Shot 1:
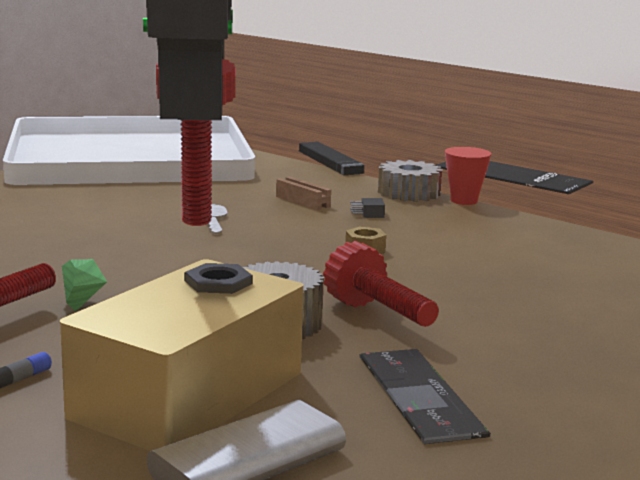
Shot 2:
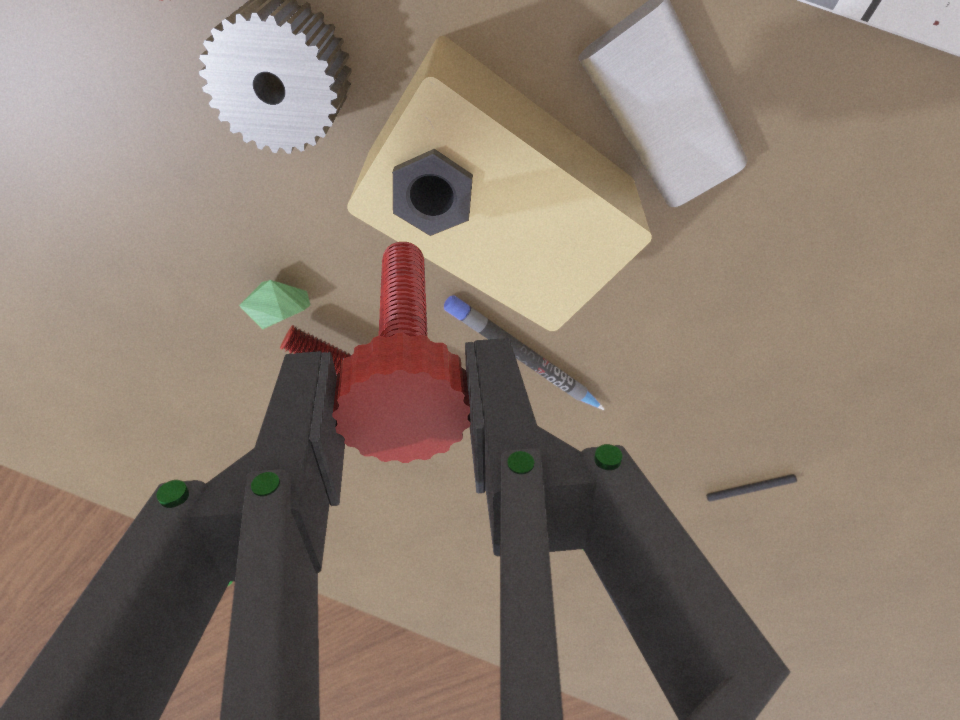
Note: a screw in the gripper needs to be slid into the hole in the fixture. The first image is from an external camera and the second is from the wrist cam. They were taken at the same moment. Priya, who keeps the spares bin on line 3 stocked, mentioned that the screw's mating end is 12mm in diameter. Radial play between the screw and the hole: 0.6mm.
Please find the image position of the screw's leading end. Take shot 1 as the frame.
[196, 220]

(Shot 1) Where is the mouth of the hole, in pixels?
[218, 272]

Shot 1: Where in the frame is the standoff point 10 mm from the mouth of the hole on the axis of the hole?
[218, 248]

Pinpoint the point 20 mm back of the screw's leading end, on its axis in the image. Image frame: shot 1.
[196, 172]

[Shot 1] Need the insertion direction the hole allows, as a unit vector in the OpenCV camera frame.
[-0.03, 0.95, 0.31]

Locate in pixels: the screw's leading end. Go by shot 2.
[403, 258]

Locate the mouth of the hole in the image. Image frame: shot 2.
[431, 197]

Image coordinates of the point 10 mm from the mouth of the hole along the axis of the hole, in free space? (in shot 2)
[428, 214]

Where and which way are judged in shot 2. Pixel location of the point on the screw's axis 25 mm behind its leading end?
[403, 312]

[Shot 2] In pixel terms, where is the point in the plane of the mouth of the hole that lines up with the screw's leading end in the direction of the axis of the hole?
[411, 223]

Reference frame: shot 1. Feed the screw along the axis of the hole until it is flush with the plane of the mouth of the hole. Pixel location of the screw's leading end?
[196, 266]

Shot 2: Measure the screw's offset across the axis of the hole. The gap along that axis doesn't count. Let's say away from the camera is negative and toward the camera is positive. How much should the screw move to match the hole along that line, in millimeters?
+10 mm

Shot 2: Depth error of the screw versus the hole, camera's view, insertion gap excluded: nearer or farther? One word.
farther

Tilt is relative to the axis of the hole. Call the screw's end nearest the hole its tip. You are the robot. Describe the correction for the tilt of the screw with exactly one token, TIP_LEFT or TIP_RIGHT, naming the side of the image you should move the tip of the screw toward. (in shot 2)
TIP_RIGHT

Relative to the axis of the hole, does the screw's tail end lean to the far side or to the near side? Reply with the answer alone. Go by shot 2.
Near side

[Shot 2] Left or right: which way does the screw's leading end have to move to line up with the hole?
Right

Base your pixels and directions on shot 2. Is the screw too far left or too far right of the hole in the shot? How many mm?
Left, 4 mm
